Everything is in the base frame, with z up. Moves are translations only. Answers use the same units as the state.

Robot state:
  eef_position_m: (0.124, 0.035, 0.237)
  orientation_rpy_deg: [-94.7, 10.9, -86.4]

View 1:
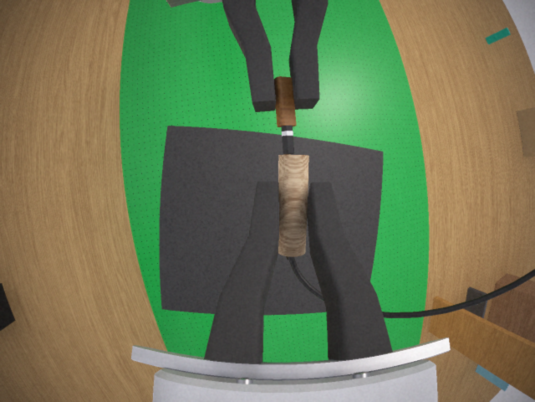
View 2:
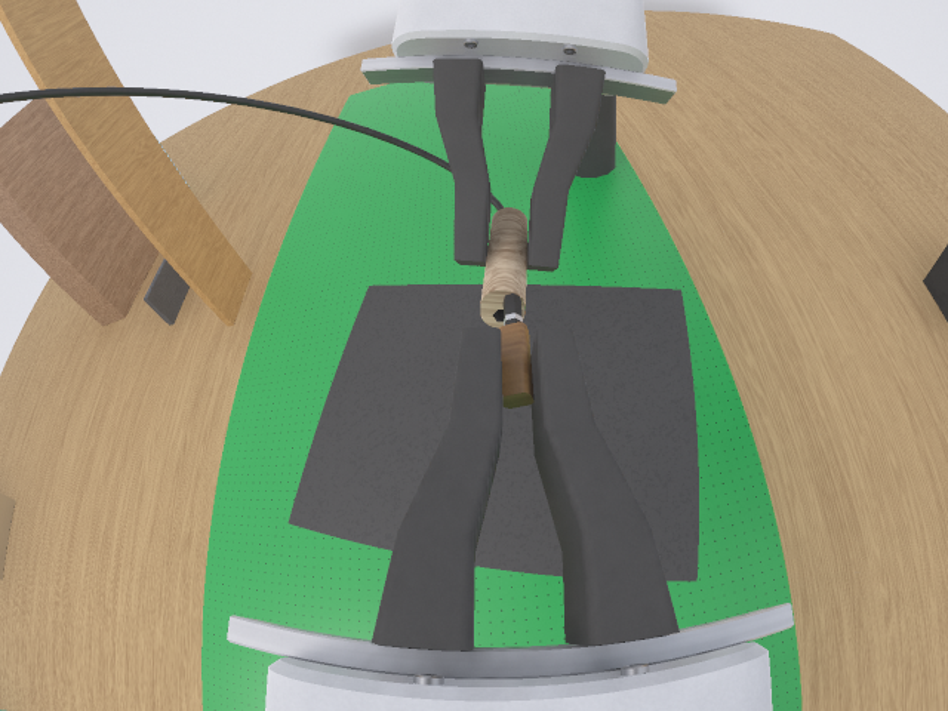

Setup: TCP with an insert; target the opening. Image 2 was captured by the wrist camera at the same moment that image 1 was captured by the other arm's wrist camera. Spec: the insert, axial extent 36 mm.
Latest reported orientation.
[-94.7, 10.9, -86.4]
